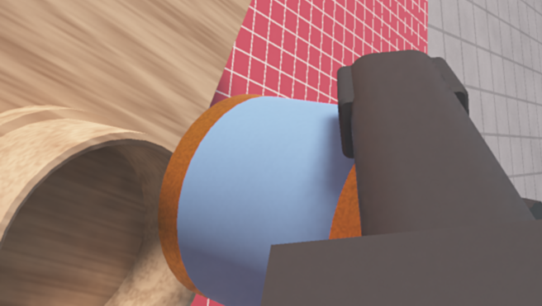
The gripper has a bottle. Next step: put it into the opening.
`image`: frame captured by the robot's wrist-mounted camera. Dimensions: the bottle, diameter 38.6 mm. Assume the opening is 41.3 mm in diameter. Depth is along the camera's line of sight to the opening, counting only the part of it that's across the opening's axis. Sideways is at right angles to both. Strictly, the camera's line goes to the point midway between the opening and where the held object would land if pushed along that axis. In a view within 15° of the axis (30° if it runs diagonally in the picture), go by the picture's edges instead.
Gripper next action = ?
Move the bottle 18 mm toward the bottom of the picture and 12 mm to the near side. Then guide it straight in.

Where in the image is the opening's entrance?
(115, 259)

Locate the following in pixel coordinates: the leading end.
(233, 193)

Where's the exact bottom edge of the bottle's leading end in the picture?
(201, 282)

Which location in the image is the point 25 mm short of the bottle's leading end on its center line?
(339, 220)

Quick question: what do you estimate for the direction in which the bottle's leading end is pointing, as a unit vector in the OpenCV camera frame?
[-0.81, -0.10, 0.58]

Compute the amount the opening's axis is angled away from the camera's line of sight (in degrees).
39.6°

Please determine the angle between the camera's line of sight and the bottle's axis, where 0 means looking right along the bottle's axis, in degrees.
46.9°

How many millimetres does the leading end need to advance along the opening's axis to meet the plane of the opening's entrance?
11 mm

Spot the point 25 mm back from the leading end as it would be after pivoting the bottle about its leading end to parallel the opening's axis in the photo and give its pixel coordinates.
(339, 220)

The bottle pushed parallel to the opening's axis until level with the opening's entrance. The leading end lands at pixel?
(194, 183)

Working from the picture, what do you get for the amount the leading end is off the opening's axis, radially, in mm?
21 mm
